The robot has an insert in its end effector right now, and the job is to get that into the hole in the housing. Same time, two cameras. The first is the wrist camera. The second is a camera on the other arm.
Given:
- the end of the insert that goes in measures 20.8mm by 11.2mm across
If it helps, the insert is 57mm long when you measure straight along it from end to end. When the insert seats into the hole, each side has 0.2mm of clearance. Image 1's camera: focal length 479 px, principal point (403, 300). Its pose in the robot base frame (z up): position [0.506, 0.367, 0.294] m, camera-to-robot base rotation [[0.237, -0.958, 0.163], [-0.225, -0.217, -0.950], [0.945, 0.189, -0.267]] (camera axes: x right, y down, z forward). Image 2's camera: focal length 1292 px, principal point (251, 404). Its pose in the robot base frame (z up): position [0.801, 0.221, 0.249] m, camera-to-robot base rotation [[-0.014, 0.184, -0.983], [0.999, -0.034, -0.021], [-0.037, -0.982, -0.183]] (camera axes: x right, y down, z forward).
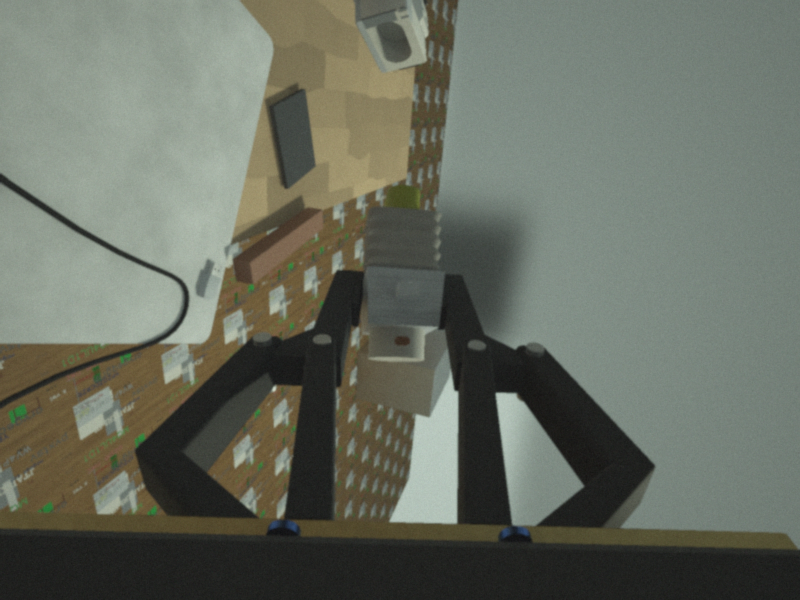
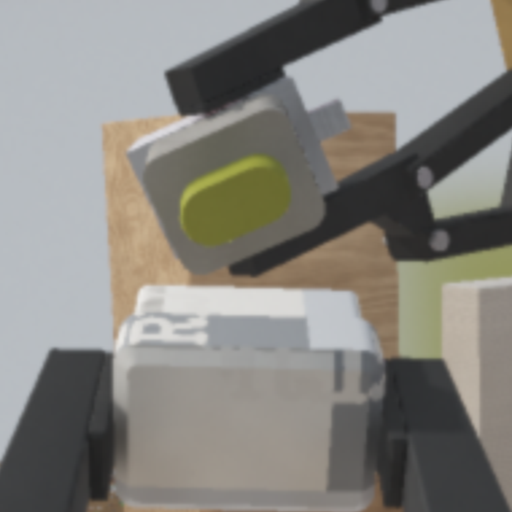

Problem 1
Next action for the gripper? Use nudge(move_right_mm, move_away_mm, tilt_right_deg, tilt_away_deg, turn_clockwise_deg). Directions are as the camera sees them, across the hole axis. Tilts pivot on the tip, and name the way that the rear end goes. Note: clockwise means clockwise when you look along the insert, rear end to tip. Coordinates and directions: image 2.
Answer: nudge(1.8, -0.1, 1, -5, -25)

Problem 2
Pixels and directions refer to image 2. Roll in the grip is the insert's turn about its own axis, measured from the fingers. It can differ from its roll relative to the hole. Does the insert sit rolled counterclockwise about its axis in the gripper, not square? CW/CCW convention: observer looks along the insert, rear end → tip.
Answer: no
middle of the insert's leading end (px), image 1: (401, 196)
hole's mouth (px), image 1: (392, 43)
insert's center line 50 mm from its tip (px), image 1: (396, 337)
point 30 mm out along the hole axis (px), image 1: (396, 113)
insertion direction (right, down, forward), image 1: [-0.05, -0.97, 0.22]
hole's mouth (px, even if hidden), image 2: (246, 353)
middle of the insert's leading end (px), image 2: (235, 206)
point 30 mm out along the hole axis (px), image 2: (246, 272)
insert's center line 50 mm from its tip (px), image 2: (231, 152)
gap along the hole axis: 0.0617 m
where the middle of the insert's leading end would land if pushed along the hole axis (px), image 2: (233, 353)
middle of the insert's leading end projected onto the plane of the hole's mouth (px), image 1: (394, 46)
